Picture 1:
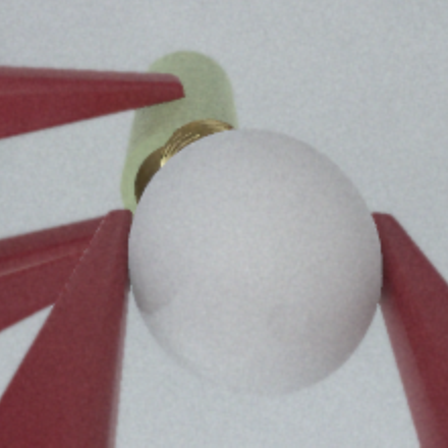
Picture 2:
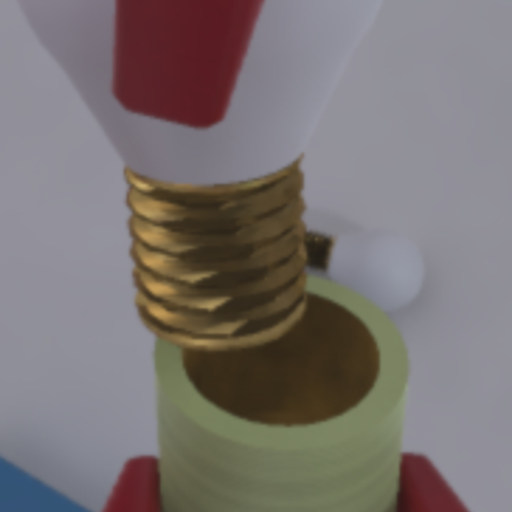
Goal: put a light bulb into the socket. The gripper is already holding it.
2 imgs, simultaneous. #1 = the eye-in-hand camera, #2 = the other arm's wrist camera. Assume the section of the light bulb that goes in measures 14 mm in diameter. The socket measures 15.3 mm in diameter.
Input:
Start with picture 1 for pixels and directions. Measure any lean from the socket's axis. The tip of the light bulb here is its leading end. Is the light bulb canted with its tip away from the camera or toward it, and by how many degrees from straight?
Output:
Tip away from the camera, 4°
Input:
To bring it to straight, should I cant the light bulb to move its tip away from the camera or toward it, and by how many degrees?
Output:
Tip toward the camera, 4°
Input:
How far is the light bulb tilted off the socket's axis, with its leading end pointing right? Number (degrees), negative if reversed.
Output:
-9
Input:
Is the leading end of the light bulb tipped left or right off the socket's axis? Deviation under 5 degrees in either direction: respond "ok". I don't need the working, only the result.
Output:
left
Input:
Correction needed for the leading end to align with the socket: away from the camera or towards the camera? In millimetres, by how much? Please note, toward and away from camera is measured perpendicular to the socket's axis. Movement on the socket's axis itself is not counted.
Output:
4.9 mm away
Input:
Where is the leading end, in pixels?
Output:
(204, 162)
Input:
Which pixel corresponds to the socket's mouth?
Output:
(184, 189)
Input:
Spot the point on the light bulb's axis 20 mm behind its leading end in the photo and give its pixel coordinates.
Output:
(232, 216)
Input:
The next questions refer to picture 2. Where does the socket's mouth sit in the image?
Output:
(279, 351)
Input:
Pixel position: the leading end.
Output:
(221, 307)
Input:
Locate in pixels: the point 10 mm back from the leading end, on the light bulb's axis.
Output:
(214, 193)
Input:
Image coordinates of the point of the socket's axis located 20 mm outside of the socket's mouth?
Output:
(284, 130)
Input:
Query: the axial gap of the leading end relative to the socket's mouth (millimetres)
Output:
1.2
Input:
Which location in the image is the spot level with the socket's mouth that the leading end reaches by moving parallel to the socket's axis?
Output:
(221, 318)
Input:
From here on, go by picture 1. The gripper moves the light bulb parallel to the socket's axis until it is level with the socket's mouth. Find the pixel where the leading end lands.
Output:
(204, 158)
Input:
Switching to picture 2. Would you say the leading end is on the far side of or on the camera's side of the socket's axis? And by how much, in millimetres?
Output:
3.6 mm to the far side
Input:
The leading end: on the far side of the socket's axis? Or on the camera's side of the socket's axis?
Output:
far side
